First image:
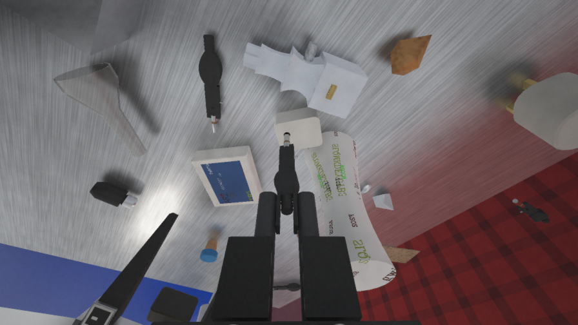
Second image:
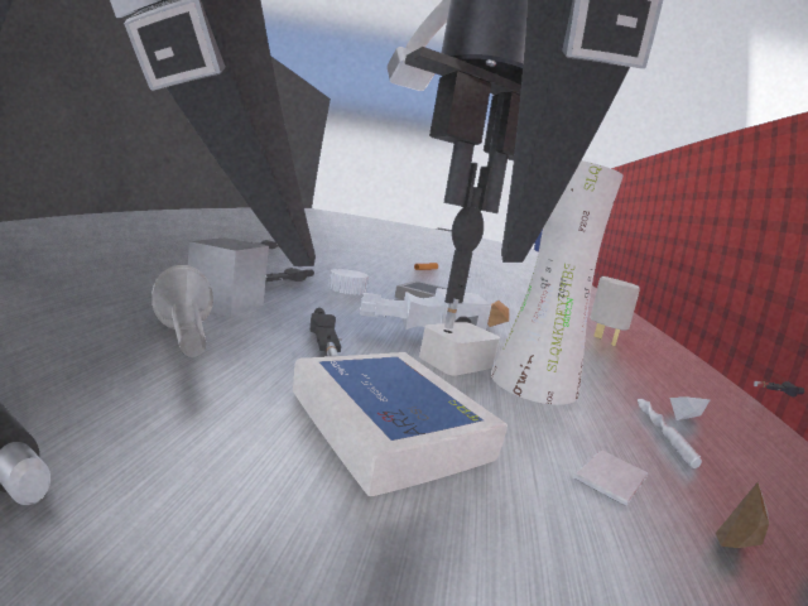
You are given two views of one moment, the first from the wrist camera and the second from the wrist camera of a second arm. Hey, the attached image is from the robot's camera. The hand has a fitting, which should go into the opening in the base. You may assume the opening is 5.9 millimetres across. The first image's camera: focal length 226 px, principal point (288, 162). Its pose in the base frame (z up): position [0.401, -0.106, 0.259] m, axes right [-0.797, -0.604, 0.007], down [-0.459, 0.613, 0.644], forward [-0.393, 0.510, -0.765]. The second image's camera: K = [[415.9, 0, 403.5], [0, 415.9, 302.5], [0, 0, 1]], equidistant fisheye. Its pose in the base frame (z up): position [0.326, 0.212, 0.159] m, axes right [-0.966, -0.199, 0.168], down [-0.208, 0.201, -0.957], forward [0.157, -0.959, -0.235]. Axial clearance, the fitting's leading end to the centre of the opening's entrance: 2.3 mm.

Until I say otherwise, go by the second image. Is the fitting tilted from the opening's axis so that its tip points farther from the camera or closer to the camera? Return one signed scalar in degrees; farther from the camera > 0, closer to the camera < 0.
0
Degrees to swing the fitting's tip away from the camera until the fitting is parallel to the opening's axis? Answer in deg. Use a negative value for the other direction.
0
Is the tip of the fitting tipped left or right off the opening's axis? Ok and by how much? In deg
0°
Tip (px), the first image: (286, 136)
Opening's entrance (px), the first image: (286, 135)
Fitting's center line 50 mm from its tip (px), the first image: (286, 176)
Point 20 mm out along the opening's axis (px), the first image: (286, 148)
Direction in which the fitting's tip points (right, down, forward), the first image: [-0.01, -0.64, 0.77]
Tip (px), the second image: (448, 327)
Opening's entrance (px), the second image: (447, 331)
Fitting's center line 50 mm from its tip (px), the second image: (465, 242)
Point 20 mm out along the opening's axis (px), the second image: (454, 298)
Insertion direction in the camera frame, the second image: [-0.17, 0.96, 0.24]
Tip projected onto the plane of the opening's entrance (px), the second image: (447, 331)
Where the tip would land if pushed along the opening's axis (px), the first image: (286, 134)
